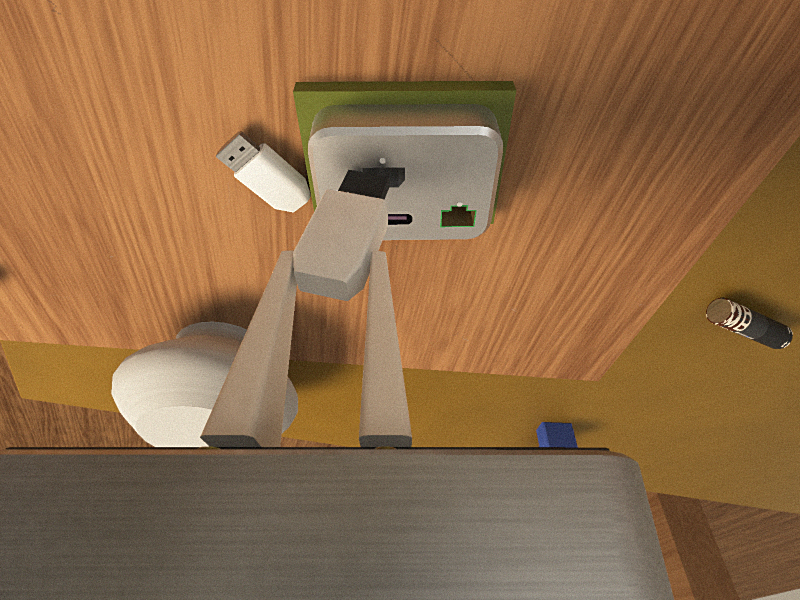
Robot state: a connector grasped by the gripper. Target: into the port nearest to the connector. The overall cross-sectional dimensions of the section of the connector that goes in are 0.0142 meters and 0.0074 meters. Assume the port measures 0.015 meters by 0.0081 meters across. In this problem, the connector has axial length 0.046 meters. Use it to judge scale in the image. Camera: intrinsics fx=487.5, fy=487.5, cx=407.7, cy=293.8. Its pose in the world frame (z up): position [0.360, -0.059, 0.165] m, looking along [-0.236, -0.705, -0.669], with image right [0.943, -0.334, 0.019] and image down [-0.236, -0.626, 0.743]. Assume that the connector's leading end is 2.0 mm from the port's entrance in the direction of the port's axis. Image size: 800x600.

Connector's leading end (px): [369, 181]
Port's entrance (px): [383, 177]
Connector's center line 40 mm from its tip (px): [329, 269]
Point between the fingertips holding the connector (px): [334, 255]
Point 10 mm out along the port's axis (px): [382, 195]
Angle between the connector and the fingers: 15 deg
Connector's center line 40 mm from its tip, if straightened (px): [364, 263]
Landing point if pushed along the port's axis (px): [369, 177]

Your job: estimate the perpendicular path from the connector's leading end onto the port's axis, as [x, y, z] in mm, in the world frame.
[4.3, -1.6, 0.0]

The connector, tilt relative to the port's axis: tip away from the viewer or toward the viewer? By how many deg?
Toward, 7 deg

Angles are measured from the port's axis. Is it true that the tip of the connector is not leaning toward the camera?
No

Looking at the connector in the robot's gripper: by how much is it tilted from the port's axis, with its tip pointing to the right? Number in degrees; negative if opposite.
15

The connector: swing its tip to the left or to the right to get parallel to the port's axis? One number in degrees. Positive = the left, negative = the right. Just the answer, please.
15

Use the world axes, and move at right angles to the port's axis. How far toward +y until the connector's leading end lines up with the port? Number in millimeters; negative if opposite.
-1.6

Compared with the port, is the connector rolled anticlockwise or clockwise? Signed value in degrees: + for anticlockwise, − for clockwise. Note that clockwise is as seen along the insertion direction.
-1

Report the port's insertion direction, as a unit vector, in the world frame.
[0.00, 0.00, -1.00]

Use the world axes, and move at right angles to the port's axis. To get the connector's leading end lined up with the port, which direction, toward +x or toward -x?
+x

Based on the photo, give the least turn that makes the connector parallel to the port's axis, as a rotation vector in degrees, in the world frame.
[0, 17, 0]
